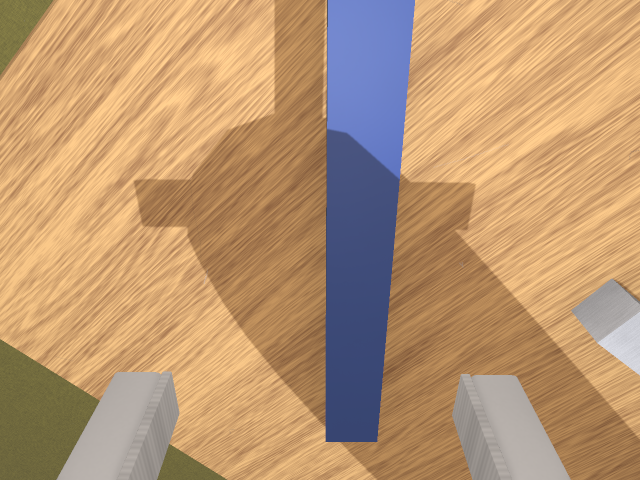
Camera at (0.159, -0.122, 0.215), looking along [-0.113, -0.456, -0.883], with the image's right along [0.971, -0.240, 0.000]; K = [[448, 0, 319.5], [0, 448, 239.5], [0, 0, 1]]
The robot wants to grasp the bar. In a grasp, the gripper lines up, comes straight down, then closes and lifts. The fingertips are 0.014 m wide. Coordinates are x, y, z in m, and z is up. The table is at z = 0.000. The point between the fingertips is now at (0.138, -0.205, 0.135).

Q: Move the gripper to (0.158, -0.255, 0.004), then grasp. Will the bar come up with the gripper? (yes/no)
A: yes

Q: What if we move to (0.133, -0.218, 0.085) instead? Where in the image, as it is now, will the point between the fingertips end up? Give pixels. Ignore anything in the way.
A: (313, 312)
